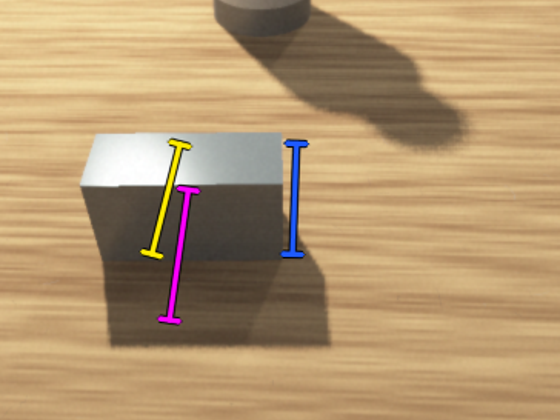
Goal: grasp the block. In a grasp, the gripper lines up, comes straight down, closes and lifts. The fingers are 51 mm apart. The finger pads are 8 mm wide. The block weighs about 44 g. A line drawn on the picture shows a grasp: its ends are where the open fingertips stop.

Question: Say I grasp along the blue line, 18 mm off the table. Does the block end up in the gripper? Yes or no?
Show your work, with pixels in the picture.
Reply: Open fingertips: (292, 254) and (296, 143)
Way in: clear.
The fingers overlap it by 17 mm from their tips.
They only catch its edge, so the first finger pushes it aside.
Answer: No
